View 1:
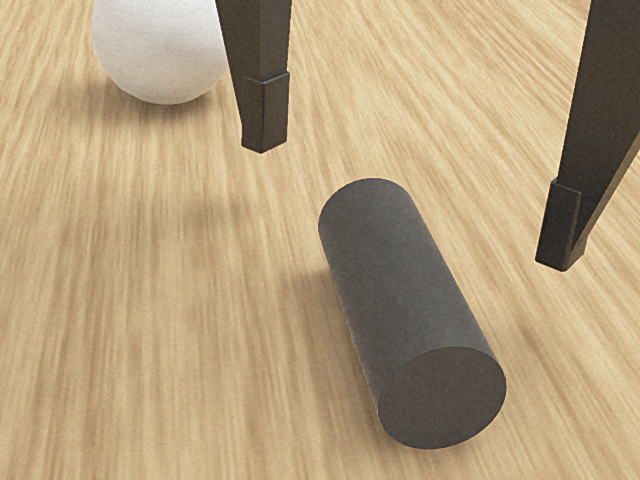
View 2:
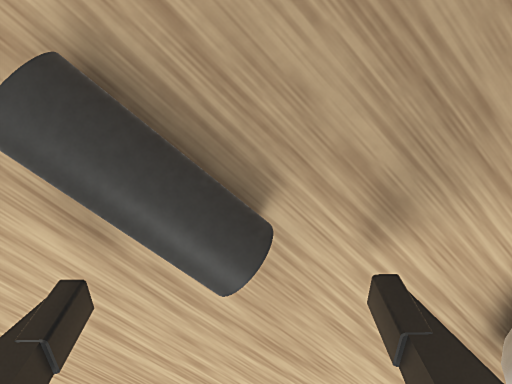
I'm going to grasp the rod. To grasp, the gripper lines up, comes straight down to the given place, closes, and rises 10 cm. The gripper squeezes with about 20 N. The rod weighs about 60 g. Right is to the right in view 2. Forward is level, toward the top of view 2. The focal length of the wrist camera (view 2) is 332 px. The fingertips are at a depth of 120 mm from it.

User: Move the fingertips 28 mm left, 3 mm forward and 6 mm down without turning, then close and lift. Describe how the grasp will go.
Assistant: A finger catches its edge, and pushes it aside.

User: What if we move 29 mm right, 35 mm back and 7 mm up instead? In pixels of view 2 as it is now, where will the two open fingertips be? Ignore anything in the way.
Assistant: (179, 374) and (434, 369)

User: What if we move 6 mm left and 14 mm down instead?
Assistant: (91, 268) and (343, 264)
